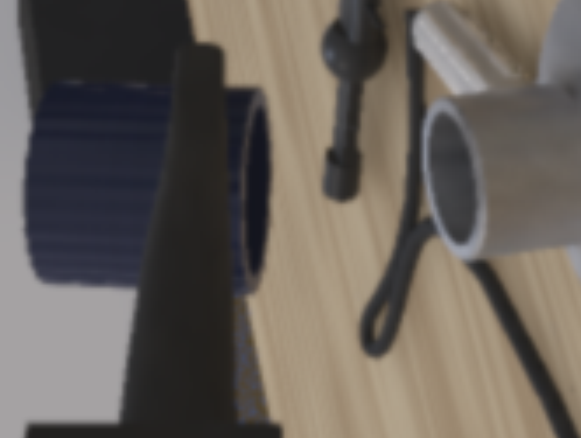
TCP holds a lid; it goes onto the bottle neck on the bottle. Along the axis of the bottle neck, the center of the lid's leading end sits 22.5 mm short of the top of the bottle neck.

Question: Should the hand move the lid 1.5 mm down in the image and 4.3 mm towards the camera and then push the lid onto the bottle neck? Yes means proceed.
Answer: No. Swing the lid's tail end 9 deg down in the image and 21 deg towards the camera, pivoting on its leading end. Then make that move, and guide it straight on.
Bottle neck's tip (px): [450, 178]
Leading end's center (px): [257, 189]
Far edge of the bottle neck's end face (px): [424, 181]
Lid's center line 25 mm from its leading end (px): [54, 181]
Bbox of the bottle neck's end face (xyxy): [422, 96, 482, 261]
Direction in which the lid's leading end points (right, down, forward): [0.98, 0.01, -0.18]
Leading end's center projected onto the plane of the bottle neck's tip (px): [437, 166]
